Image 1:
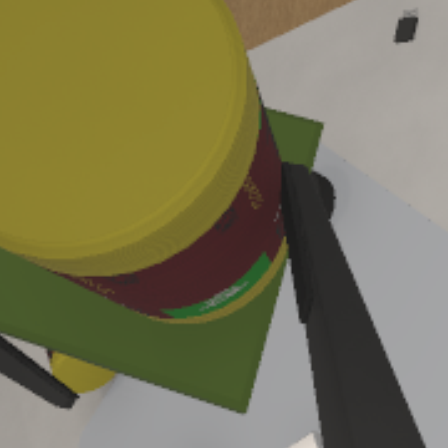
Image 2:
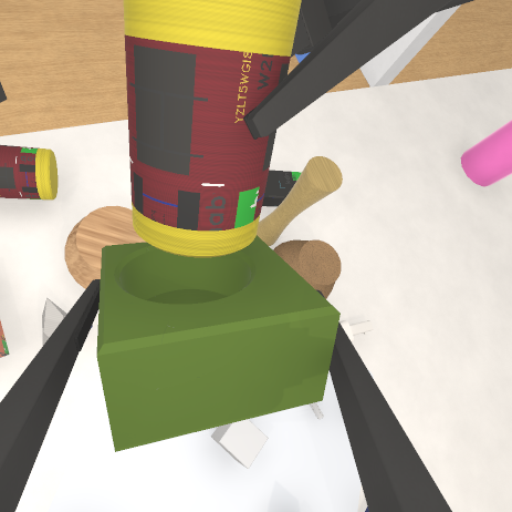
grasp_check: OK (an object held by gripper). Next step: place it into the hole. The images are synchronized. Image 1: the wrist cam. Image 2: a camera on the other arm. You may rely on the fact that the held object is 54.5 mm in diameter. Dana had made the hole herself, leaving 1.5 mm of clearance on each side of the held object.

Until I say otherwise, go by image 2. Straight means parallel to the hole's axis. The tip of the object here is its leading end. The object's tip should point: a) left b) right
b

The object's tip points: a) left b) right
a

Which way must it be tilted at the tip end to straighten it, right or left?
right

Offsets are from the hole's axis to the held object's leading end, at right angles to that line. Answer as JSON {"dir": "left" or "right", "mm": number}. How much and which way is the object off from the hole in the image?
{"dir": "right", "mm": 5}

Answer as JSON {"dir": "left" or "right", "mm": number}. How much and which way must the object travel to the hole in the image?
{"dir": "left", "mm": 5}

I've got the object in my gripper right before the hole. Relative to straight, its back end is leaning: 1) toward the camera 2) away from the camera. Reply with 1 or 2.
1

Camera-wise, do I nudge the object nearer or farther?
nearer

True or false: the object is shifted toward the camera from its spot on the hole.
False

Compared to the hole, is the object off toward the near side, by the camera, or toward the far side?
Toward the far side, 9 mm.
